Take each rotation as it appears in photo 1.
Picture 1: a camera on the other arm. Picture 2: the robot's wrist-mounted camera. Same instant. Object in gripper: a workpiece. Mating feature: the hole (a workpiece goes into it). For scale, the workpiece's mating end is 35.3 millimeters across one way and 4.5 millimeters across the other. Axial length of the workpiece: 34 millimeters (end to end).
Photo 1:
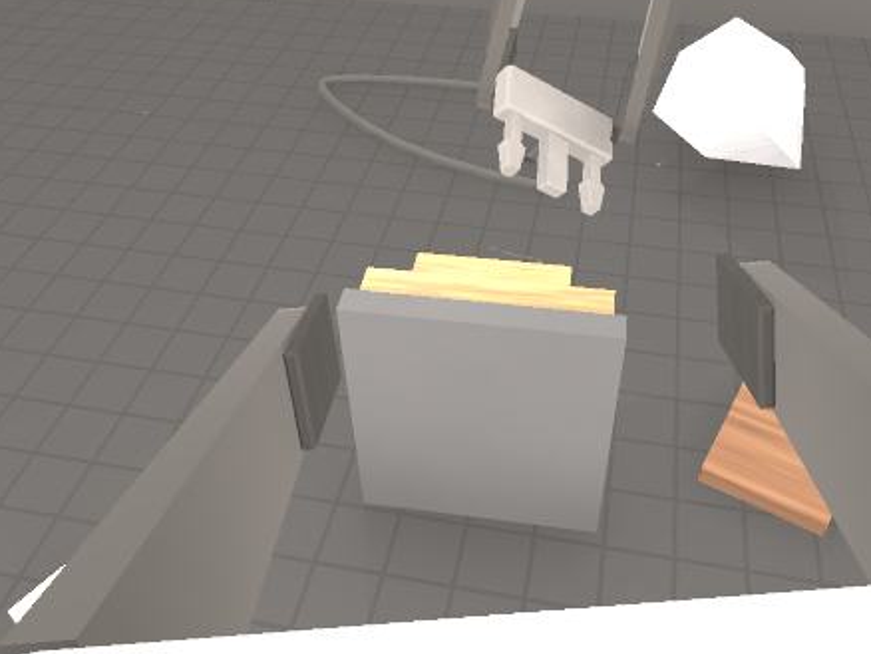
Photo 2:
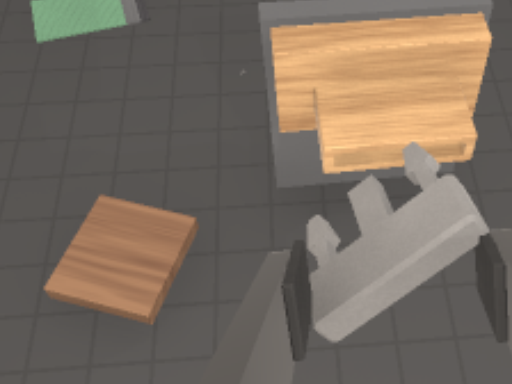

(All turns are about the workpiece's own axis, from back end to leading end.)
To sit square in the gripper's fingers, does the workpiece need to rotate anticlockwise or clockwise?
Anticlockwise
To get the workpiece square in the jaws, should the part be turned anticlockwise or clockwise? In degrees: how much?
Anticlockwise, 31°
